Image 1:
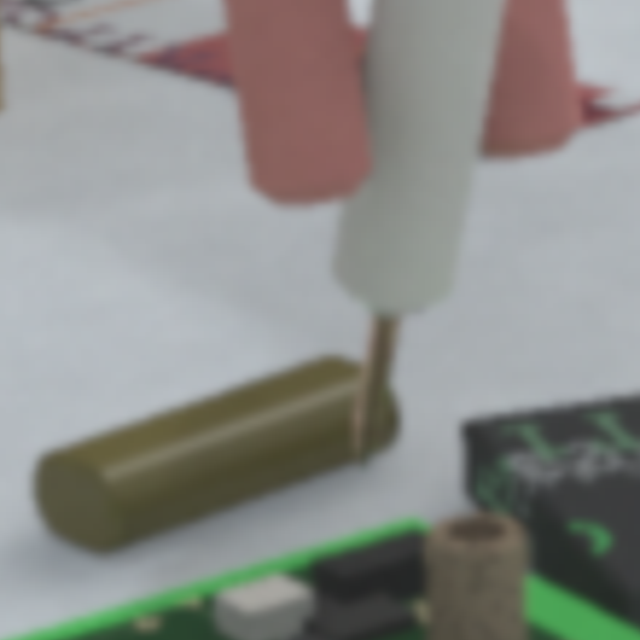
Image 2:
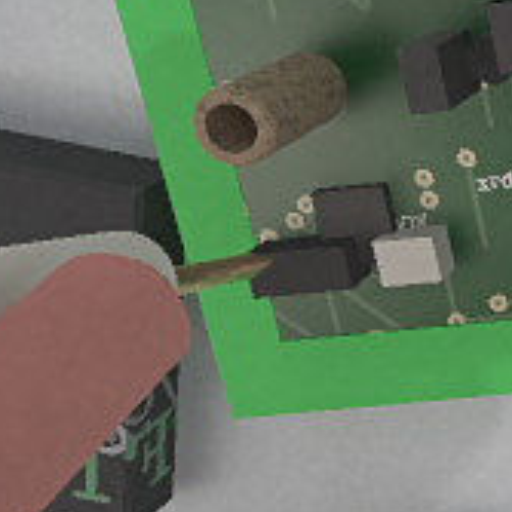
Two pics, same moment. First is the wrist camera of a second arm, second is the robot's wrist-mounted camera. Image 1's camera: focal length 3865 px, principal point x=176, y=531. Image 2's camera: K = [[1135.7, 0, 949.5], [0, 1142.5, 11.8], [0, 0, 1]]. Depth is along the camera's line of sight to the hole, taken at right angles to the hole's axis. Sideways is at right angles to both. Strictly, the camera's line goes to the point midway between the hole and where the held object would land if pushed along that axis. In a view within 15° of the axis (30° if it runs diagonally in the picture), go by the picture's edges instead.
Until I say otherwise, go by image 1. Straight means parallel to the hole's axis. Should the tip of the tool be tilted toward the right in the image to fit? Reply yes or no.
yes

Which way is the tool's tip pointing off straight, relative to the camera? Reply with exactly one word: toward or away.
away

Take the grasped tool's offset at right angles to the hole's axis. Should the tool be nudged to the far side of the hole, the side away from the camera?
No

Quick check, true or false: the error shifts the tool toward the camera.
False

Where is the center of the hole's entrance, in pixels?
x=475, y=530

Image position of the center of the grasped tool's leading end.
x=362, y=468

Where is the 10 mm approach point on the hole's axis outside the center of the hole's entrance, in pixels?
x=472, y=402

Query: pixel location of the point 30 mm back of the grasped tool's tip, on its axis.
x=416, y=129

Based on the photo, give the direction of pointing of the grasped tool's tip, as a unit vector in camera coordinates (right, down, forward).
[-0.10, 0.78, 0.62]

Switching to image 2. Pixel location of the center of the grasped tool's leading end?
x=272, y=260

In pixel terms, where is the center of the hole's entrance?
x=231, y=128

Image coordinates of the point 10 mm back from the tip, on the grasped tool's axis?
x=191, y=278

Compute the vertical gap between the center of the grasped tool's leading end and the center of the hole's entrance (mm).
2 mm

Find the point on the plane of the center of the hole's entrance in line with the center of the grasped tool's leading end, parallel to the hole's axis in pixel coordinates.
x=283, y=252

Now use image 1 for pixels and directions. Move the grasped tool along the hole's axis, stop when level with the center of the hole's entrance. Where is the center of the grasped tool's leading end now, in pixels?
x=362, y=489
